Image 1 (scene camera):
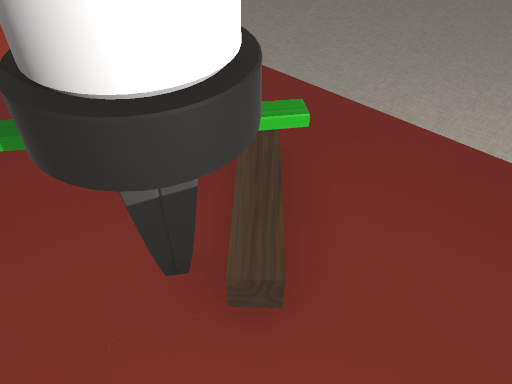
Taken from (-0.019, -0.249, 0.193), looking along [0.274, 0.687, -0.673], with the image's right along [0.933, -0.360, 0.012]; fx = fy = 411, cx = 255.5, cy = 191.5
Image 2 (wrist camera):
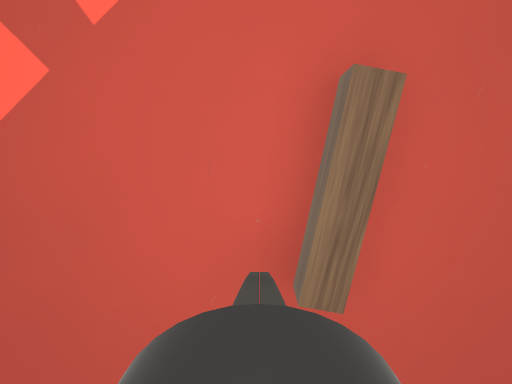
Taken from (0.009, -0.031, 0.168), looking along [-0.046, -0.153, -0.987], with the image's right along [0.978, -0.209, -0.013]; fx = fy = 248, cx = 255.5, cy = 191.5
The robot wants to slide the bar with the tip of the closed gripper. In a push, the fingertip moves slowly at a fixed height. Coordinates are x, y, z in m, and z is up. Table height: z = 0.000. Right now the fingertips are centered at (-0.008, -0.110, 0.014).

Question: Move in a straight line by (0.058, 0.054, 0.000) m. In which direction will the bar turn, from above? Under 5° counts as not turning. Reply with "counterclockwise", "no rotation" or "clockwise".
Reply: no rotation

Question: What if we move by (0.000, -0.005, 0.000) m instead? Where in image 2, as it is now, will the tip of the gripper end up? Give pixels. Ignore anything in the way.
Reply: (260, 281)

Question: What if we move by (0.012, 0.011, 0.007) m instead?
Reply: (274, 261)

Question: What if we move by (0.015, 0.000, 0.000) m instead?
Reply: (281, 270)

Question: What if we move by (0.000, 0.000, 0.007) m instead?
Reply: (259, 279)
